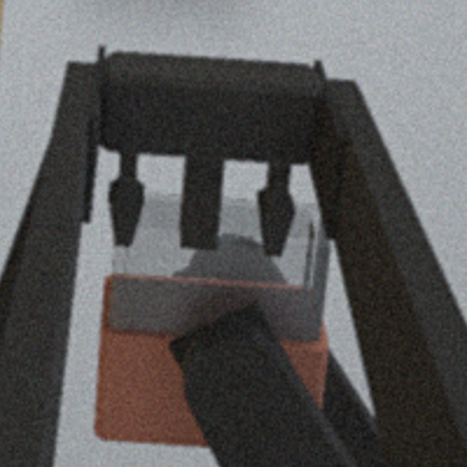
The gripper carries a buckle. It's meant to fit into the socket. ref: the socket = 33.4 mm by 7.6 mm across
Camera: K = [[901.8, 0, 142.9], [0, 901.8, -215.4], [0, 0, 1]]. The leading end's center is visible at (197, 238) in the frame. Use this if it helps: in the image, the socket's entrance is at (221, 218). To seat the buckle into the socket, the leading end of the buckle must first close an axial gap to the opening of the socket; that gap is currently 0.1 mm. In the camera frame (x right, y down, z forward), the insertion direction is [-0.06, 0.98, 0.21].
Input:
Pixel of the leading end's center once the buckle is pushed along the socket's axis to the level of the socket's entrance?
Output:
(197, 239)

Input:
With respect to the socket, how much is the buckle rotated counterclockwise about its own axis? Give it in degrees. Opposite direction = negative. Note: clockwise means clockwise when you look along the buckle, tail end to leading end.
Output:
0

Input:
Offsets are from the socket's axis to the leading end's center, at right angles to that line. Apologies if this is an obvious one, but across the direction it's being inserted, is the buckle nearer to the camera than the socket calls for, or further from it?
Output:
nearer

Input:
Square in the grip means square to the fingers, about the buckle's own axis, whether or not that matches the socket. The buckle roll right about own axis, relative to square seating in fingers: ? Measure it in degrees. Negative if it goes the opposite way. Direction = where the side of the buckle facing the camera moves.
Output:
0

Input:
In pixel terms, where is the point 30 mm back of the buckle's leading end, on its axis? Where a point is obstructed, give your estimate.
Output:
(211, 83)

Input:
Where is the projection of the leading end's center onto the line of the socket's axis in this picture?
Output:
(221, 217)

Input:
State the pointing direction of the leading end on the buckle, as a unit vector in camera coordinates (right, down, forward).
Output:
[-0.06, 0.98, 0.21]

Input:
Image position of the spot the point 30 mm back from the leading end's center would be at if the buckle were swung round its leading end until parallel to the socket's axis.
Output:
(211, 83)
